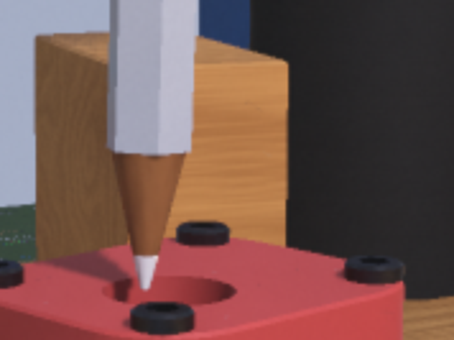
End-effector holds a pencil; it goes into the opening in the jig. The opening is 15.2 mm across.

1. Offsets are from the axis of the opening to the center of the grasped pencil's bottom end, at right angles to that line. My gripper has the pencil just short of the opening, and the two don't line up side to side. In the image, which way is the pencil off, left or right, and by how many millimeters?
Left, 2.7 mm
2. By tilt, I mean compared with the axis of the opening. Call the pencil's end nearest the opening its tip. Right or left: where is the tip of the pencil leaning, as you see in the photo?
left
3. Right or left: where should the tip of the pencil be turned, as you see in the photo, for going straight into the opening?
right
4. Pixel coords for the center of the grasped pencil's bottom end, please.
(144, 288)
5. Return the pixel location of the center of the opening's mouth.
(168, 290)
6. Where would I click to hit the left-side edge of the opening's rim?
(101, 290)
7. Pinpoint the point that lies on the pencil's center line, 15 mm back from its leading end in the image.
(148, 155)
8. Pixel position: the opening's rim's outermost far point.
(168, 275)
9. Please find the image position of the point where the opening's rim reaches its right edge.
(236, 290)
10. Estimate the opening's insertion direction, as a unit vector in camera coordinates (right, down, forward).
[0.01, 0.98, 0.20]
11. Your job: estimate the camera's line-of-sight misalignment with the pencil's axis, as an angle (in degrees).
79
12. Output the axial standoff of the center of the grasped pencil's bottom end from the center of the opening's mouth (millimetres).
0.2
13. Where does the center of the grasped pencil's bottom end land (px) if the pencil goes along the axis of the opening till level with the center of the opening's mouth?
(144, 290)
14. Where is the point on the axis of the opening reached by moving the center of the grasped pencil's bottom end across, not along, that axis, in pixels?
(168, 289)
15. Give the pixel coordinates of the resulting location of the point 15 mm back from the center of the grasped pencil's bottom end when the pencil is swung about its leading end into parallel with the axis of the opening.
(144, 156)
